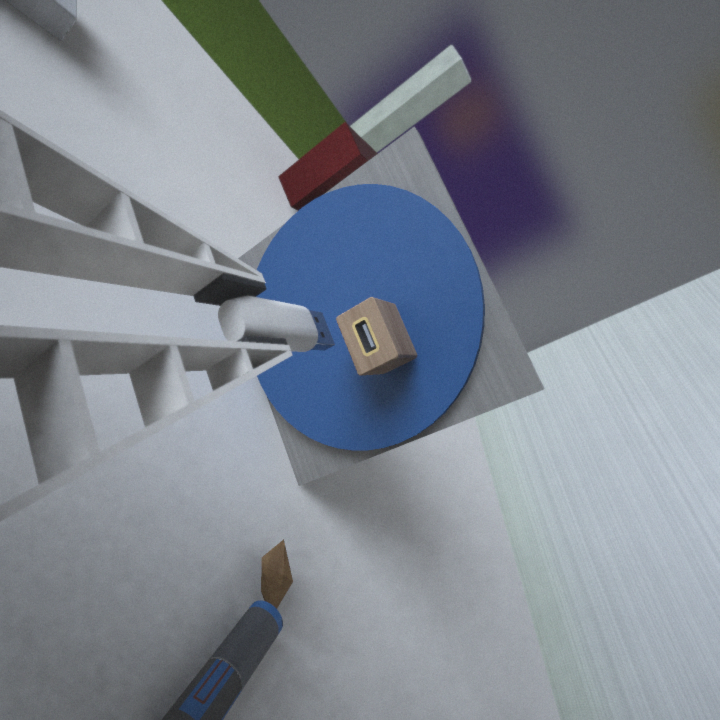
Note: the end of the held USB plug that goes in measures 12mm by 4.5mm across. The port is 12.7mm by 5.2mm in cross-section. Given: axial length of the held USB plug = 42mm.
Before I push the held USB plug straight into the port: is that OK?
Yes. It's lined up and straight, so push it straight in.
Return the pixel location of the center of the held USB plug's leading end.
(323, 331)
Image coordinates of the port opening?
(365, 336)
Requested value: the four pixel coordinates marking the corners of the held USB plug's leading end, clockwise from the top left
(312, 318), (322, 312), (335, 344), (324, 350)
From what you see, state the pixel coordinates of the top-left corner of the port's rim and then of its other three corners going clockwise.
(354, 325), (364, 319), (377, 348), (366, 353)
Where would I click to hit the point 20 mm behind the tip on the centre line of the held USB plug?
(286, 327)
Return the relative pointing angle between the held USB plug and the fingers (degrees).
0.0
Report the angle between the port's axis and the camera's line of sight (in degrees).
26.6
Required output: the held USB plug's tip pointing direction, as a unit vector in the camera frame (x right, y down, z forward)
[0.45, 0.00, 0.89]
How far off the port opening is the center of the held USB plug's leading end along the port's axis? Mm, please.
31.3 mm
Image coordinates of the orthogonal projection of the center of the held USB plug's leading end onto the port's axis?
(323, 331)
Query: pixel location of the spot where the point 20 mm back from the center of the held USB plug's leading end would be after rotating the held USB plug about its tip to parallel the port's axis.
(286, 327)
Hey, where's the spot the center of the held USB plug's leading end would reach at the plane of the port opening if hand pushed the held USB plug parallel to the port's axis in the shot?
(365, 336)
